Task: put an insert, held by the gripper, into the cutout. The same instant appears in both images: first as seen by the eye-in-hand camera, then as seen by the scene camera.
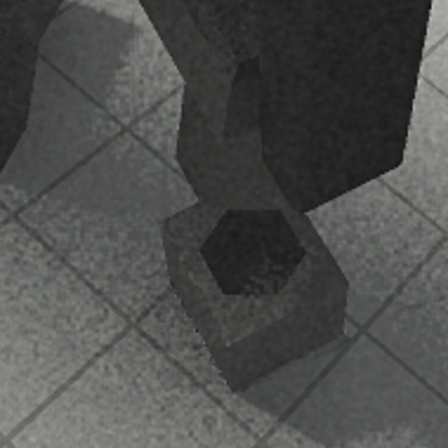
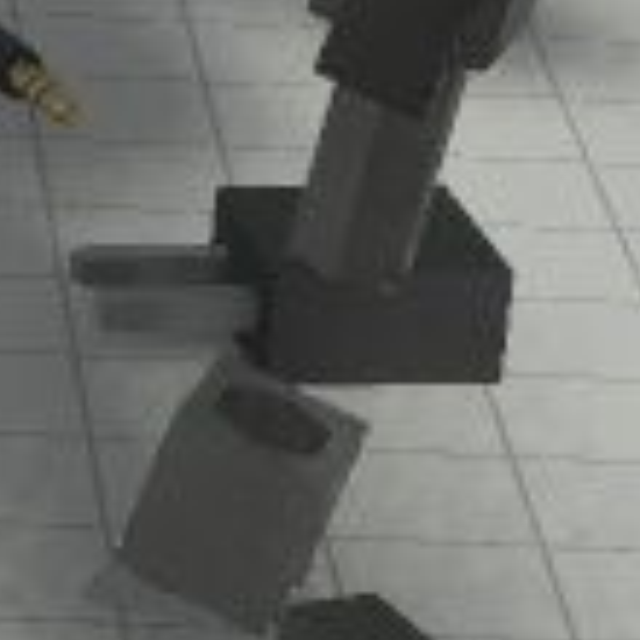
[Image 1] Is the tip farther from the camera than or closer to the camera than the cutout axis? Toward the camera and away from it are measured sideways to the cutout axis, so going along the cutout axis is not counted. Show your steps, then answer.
Image 1: tip at (233, 164), cutout at (252, 251)
Image 2: tip at (348, 261), cutout at (272, 421)
Let g be the gap along the axis, d the offset away from image 1's camera, and s the offset to the right in image 1
s ≈ -1.7 mm
In image 1 it looks 9.2 mm out along the axis: 0.41 g + 0.91 d + 0.01 s = 9.2
In image 2 it looks 16.5 mm out along the axis: 0.9 g - 0.37 d + 0.23 s = 16.5
Solving: g = 19.3 mm, d = 1.4 mm
Final answer: farther

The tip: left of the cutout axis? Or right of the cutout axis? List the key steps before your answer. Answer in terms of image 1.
Tip at (233, 164), cutout at (252, 251)
Gap along the axis ≈ 19.4 mm
Pushed straight in, it lands at (237, 240)
Its miss has a component of 14.2 px left
Scale that way ≈ 8.37 px/mm
Offset = 14.2 / 8.37 = 1.7 mm
Final answer: left

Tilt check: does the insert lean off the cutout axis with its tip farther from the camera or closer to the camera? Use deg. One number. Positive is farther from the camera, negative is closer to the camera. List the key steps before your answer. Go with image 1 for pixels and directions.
If it were straight, the insert would be seen about 28° from end-on
It's seen about 29° from end-on
Its rear end leans 29 - 28 = 1° farther from the camera, so its tip points closer to the camera
Final answer: -1

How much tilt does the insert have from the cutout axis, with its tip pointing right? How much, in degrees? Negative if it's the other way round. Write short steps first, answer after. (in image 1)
Tip at (233, 164)
20 mm back along its center line: (255, 61)
If it were straight, that would be at (227, 63)
The difference has a component of 28.0 px right
At about 10.73 px/mm, that's 28.0 / 10.73 = 2.6 mm
Its rear end leans asin(2.6 / 20) = 7° that way, so its tip points left
Final answer: -7

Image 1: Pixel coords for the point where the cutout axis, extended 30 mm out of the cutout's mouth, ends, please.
(248, 126)

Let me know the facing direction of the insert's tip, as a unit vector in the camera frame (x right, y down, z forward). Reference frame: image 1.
[-0.11, 0.56, 0.82]

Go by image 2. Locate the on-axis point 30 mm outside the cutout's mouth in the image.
(386, 154)

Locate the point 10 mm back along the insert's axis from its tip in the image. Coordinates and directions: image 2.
(376, 164)

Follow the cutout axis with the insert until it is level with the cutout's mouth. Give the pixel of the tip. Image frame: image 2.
(275, 432)
